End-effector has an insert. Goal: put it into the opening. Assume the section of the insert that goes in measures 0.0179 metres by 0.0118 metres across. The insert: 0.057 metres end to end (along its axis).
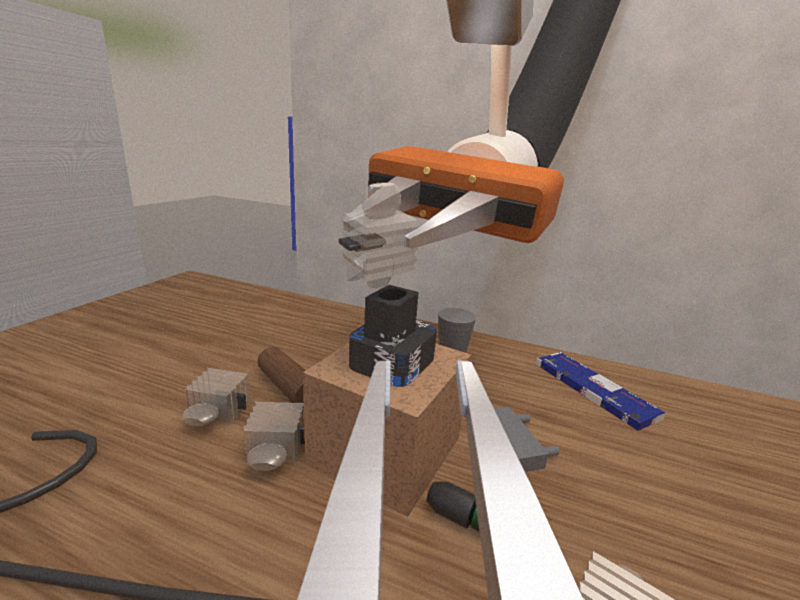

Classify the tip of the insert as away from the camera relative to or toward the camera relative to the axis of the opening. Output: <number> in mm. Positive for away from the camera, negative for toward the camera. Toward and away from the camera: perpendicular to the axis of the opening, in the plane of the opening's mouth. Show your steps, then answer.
Bottom at (377, 284), opening at (392, 294)
Gap along the axis ≈ 3.8 mm
Pushed straight in, it lands at (377, 290)
Its miss has a component of 2.8 px away from the camera
Scale that way ≈ 0.61 px/mm
Offset = 2.8 / 0.61 = 4.6 mm
Answer: 4.6
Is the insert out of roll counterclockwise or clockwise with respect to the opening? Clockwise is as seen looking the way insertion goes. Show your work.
Across its bottom, its midline runs from (368, 286) to (386, 282)
Matched to the opening, that would run from (372, 288) to (383, 280)
So it's rolled about 26° clockwise
Answer: Clockwise
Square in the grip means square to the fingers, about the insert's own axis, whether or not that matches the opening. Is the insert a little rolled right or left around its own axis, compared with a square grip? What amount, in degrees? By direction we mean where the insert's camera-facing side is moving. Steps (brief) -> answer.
Across its bottom, its midline runs from (368, 286) to (386, 282)
Square in the fingers, that would run from (372, 288) to (383, 280)
So it's rolled about 26° left
Answer: Left, 26°
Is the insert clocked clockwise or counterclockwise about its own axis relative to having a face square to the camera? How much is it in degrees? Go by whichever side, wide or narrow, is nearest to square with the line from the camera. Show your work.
Across its bottom, its midline runs from (368, 286) to (386, 282)
Square to the camera, that would run from (367, 283) to (388, 284)
So it's rolled about 33° counterclockwise
Answer: Counterclockwise, 33°
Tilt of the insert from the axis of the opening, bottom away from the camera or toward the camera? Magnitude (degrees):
Away, 8°
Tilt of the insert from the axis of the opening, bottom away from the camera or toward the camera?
Away
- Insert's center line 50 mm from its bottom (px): (381, 199)
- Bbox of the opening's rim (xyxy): [378, 288, 407, 300]
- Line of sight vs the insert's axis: 63°
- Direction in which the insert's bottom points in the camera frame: [-0.07, 0.86, 0.50]
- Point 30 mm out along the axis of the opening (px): (395, 243)
